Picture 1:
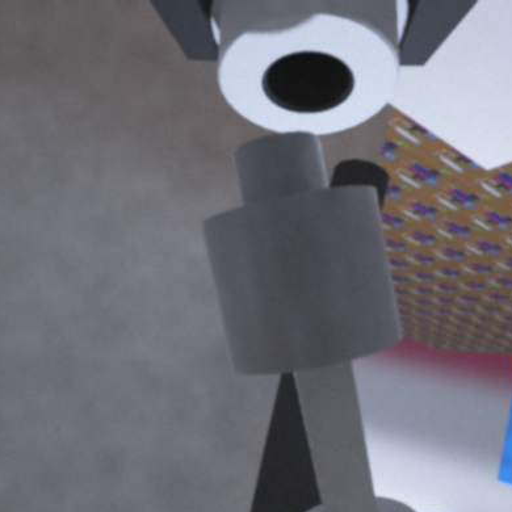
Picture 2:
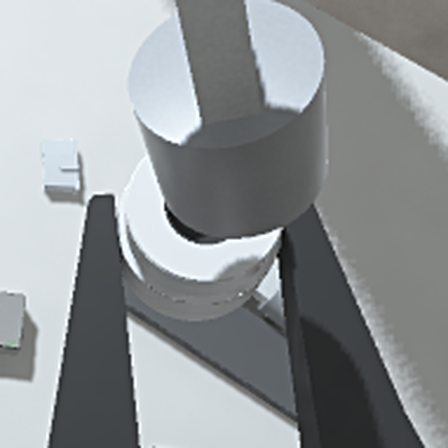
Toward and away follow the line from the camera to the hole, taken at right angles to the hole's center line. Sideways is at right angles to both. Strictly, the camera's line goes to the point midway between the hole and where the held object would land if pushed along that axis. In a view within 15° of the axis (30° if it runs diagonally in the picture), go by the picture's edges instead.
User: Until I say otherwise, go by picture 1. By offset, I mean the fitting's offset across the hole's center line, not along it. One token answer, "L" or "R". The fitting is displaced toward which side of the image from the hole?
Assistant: L
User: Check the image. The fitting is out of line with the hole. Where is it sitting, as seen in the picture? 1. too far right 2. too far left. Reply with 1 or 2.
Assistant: 2
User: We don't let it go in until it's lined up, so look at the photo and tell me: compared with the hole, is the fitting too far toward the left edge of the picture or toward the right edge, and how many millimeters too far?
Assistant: Toward the left edge, 4.7 mm
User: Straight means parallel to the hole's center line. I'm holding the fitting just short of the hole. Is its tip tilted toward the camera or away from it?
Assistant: Toward the camera.
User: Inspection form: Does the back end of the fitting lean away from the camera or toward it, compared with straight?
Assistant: The back end leans 16.6° away from the camera.
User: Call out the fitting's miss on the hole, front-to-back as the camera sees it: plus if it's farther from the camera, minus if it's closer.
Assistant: -4.6 mm
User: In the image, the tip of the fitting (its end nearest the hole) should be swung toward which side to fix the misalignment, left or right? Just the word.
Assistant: right
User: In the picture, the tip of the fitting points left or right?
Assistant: left
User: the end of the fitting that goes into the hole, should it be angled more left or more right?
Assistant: right
